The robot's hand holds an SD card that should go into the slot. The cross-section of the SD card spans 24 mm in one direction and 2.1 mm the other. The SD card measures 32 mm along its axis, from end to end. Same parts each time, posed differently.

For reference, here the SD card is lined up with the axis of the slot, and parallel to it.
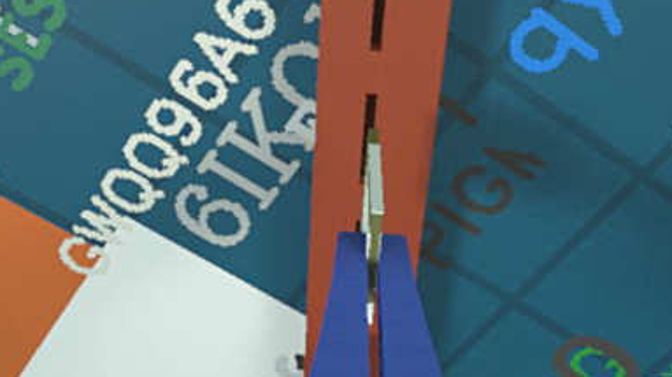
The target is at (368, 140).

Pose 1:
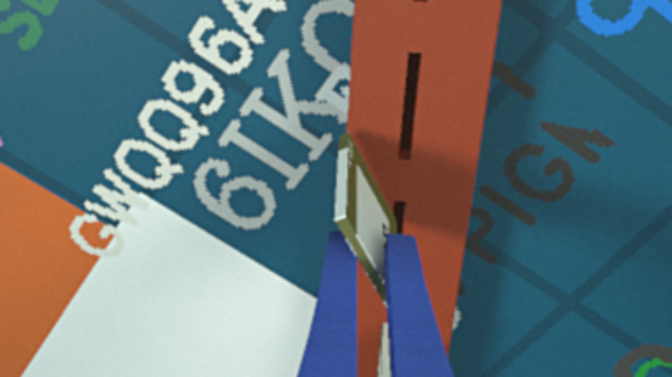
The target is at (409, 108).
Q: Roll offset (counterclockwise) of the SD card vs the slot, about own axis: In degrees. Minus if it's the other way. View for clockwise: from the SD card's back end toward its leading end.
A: 29.2
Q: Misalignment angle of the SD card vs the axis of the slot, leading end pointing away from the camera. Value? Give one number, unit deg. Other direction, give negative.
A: -0.3
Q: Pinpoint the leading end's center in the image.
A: (368, 178)
